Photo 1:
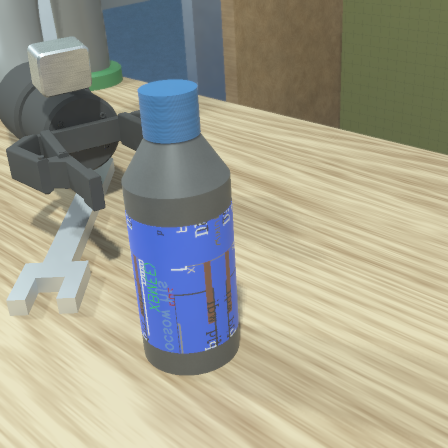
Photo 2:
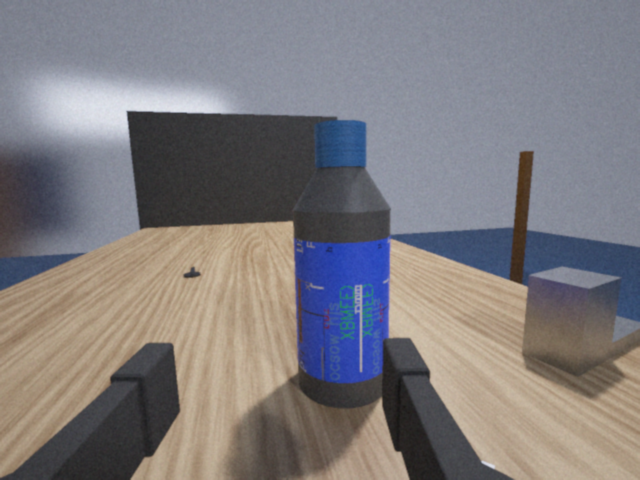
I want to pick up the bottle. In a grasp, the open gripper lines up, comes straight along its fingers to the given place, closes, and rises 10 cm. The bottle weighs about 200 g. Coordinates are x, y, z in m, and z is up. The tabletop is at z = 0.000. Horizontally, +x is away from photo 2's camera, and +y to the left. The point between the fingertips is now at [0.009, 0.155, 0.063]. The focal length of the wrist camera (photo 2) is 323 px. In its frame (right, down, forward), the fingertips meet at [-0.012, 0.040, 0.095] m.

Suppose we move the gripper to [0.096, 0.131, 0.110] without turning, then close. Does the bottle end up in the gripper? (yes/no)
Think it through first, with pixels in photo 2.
Open fingertips: [285, 199] and [397, 196]
Their height above the table: 0.110 m
Way in: clear.
The fingers overlap it by 0.020 m from their tips.
Width at the pads: 0.051 m
Once gripped, the pads press on it about 15° from head-on.
Weight: about 200 g
Center of mass: [341, 280]
The pads can hold that.
Answer: yes
